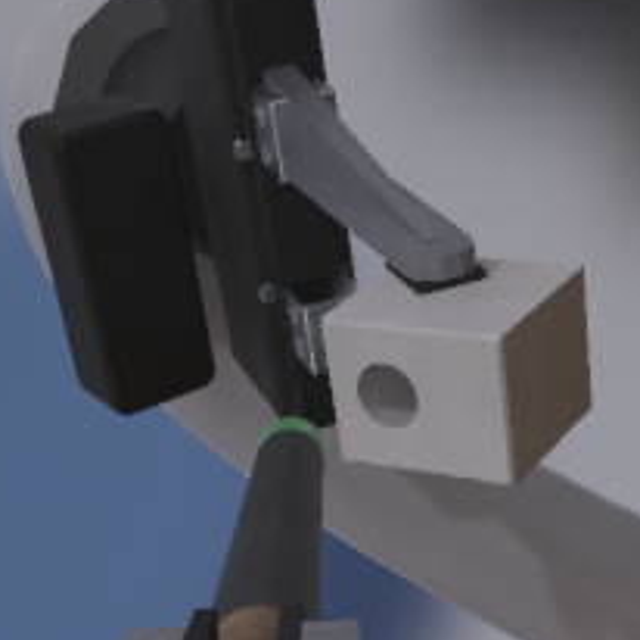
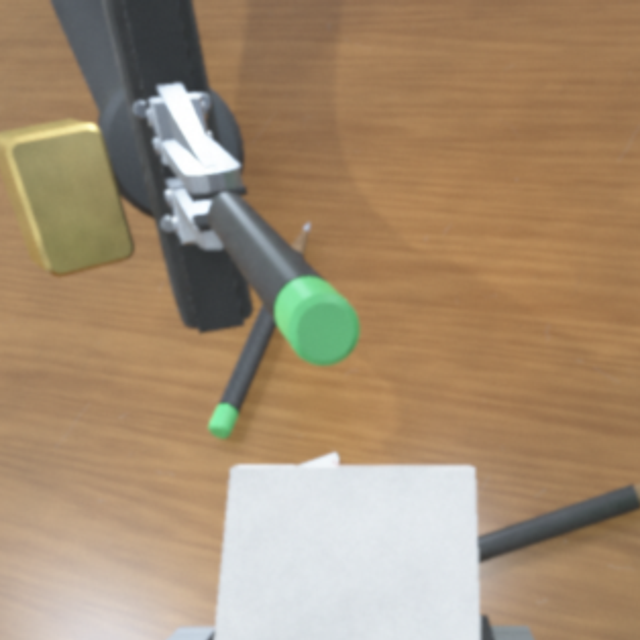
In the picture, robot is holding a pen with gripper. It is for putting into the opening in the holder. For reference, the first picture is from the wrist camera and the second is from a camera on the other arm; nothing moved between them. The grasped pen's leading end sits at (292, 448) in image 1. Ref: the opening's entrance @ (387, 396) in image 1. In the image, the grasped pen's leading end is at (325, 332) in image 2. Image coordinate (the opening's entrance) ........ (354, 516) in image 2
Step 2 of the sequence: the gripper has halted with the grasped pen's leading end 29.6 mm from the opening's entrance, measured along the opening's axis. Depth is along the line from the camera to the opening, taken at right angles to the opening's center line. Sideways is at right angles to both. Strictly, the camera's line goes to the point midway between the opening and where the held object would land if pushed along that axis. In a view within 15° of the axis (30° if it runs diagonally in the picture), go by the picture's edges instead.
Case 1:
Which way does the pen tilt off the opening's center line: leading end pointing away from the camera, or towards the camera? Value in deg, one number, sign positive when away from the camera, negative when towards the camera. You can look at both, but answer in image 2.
-36
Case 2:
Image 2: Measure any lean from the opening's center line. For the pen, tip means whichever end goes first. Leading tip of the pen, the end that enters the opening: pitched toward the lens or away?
Toward the lens
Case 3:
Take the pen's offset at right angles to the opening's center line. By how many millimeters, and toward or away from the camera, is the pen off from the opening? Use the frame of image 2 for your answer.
1.4 mm away from the camera.
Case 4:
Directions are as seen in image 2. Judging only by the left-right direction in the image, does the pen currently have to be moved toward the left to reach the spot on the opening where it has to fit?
No
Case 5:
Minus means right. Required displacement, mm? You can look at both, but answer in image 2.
-4.6 mm
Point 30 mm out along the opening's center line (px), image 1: (291, 476)
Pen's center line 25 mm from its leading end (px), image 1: (287, 477)
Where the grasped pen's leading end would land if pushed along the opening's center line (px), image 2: (316, 520)
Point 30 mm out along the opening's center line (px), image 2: (360, 325)
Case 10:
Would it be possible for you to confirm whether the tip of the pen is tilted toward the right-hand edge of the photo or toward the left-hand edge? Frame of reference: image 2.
It is tilted toward the right-hand edge.
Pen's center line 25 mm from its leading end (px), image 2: (293, 293)
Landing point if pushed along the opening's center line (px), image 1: (388, 370)
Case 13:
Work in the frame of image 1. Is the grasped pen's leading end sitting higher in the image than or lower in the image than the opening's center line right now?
Higher
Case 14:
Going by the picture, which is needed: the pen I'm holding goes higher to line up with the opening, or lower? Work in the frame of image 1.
lower
